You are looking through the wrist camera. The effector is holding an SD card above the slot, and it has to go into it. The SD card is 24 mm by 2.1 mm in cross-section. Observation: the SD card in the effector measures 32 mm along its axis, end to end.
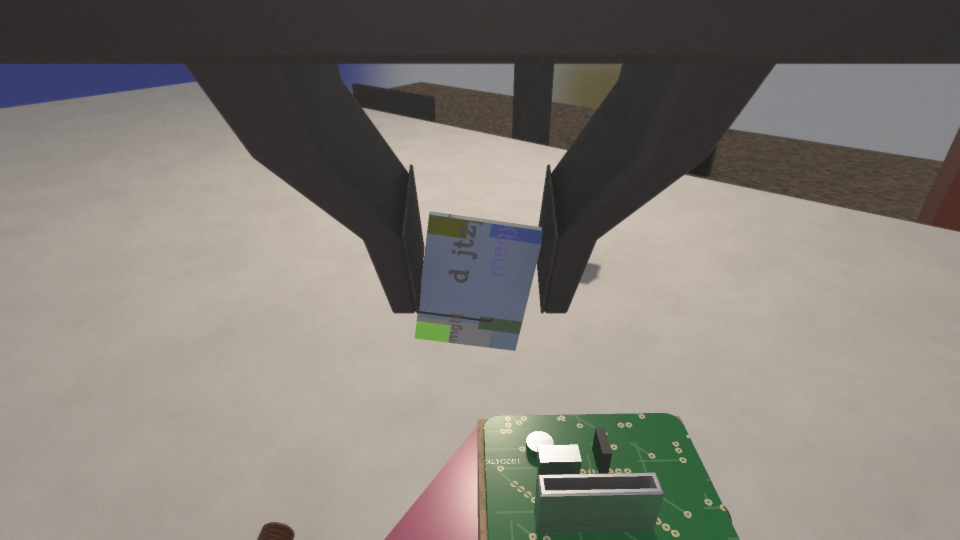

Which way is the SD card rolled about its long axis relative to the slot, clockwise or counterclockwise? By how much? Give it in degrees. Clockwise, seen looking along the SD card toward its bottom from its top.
Clockwise, 1.3 degrees

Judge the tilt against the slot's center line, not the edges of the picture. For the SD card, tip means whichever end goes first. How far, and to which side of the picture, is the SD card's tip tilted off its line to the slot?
8.9° to the left

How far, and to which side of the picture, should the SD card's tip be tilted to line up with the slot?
8.9° to the right

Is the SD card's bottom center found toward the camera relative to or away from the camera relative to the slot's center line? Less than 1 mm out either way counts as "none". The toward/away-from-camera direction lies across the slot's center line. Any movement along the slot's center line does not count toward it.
Away

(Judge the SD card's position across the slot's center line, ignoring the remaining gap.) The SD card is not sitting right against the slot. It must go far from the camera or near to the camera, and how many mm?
Near to the camera, by 16.2 mm.

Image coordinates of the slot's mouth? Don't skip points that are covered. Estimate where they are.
(599, 483)

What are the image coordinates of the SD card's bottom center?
(465, 342)

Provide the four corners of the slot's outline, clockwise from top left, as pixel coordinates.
(543, 478), (652, 475), (657, 488), (545, 490)

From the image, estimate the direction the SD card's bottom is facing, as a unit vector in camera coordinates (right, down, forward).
[-0.16, 0.85, 0.50]

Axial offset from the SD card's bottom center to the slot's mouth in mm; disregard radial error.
24.0 mm

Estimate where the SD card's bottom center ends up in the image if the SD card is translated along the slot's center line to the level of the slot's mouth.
(466, 415)
